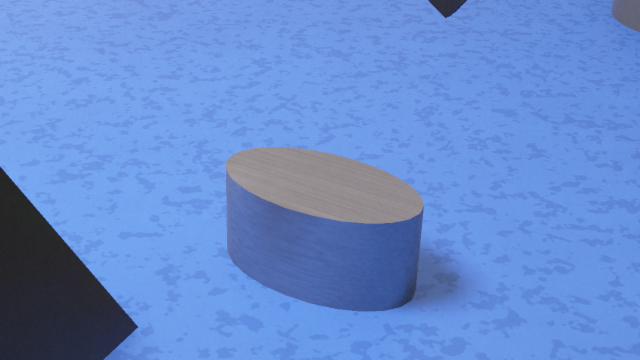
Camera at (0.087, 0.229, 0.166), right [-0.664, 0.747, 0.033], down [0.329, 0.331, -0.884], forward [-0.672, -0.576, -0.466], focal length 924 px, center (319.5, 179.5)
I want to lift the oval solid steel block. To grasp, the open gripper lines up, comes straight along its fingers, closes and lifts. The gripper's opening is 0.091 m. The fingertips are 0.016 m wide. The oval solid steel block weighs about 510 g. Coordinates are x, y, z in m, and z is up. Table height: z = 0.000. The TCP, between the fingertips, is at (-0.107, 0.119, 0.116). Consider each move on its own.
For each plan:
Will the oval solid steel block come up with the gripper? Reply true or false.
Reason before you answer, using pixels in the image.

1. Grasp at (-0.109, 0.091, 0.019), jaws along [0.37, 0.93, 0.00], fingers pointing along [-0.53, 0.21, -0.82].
Open fingertips: (324, 180) and (480, 328)
Their height above the table: 0.019 m
Way in: a finger hits the oval solid steel block at (274, 154).
Answer: false

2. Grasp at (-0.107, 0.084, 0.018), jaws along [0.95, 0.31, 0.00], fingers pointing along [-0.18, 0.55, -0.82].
Open fingertips: (310, 323) and (418, 181)
Their height above the table: 0.018 m
Way in: clear.
The fingers overlap it by 0.022 m from their tips.
Width at the pads: 0.039 m
Once gripped, the pads press on it head-on.
Weight: about 510 g
Center of mass: (319, 225)
The pads can hold that.
Answer: true
